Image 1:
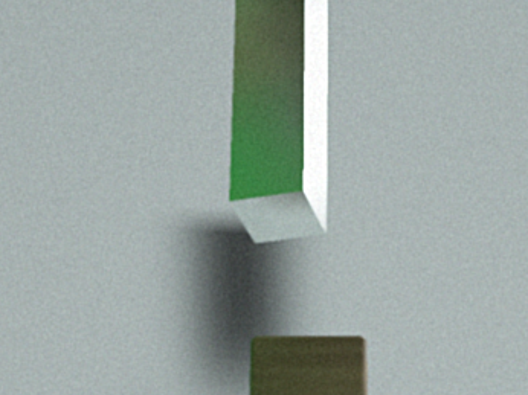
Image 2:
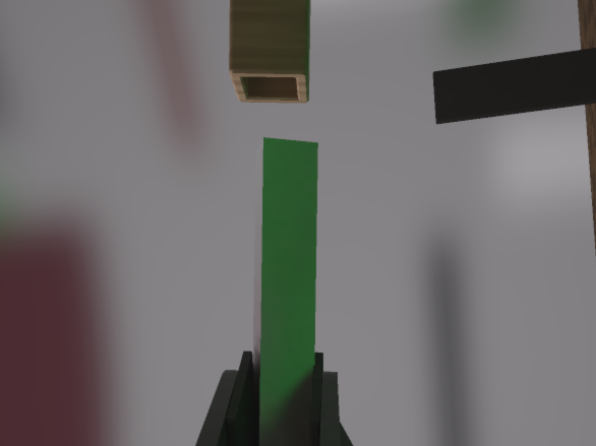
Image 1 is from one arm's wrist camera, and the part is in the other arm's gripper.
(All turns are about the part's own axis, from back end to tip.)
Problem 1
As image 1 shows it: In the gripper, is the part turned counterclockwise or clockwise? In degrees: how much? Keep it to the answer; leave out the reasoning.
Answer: 15° counterclockwise

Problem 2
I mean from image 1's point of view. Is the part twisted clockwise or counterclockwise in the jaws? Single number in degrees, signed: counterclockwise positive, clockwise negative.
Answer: 15

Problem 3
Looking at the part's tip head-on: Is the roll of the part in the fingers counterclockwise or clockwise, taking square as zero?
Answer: counterclockwise

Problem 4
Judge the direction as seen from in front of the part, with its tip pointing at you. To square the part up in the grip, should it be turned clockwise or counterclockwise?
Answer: clockwise
